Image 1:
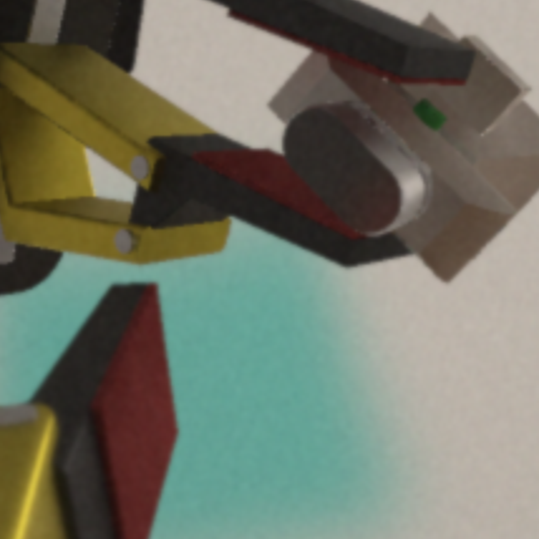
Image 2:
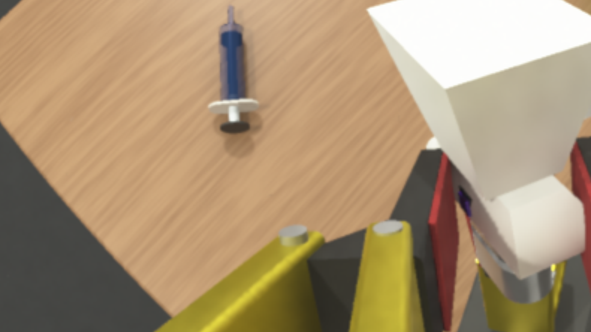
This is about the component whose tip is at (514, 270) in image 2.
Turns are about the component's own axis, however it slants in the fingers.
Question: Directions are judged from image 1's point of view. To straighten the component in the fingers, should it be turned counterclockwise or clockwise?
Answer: counterclockwise

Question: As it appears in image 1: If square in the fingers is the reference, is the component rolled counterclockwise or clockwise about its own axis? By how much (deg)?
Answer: clockwise, 25°
